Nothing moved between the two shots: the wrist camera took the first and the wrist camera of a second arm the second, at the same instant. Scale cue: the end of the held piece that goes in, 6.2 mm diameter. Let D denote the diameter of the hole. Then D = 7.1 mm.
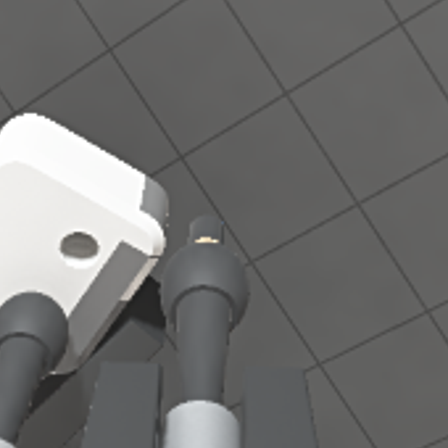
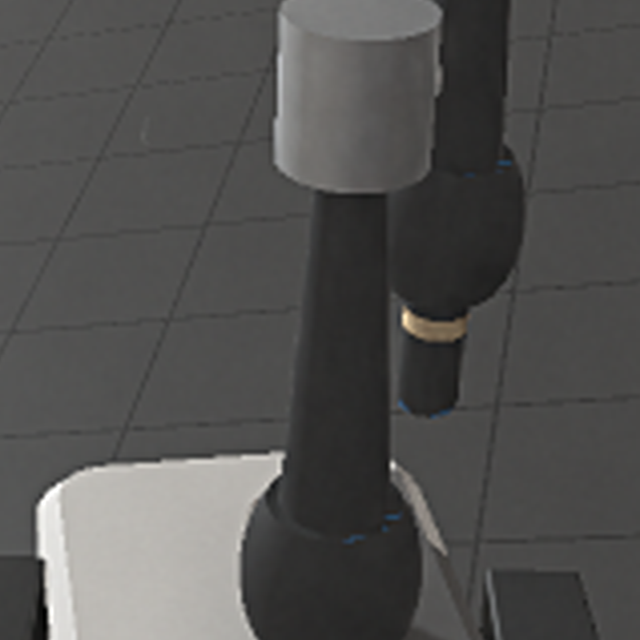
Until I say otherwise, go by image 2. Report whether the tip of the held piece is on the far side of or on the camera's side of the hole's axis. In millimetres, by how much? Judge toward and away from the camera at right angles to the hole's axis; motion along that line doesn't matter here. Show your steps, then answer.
Image 2: tip at (425, 402), hole at (289, 515)
Image 1: tip at (206, 228), hole at (79, 249)
Let g be the gap along the axis, d the offset away from image 2's camera, and s the offset to the right in image 2
s ≈ 12.3 mm
In image 2 it looks 11.8 mm out along the axis: 0.81 g + 0.58 d - 0.03 s = 11.8
In image 1 it looks -9.3 mm out along the axis: 0.5 g - 0.73 d + 0.46 s = -9.3
Solving: g = 0.2 mm, d = 20.7 mm
Answer: 20.7 mm to the far side
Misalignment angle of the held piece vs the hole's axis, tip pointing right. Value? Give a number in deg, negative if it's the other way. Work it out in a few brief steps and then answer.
Tip at (425, 402)
30 mm back along its center line: (457, 128)
If it were straight, that would be at (448, 127)
The difference has a component of 8.9 px right
At about 10.89 px/mm, that's 8.9 / 10.89 = 0.8 mm
Its rear end leans asin(0.8 / 30) = 2° that way, so its tip points left
Answer: -2
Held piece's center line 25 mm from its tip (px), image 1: (204, 304)
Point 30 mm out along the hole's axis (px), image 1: (56, 340)
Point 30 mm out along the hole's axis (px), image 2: (300, 220)
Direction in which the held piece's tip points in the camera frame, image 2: [-0.05, 0.87, 0.49]
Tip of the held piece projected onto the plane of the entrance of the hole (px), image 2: (425, 404)
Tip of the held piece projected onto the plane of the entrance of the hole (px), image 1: (206, 227)
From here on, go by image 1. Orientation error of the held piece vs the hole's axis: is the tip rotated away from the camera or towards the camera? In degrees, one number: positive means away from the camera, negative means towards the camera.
-1
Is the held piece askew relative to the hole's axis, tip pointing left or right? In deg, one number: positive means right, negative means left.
-1
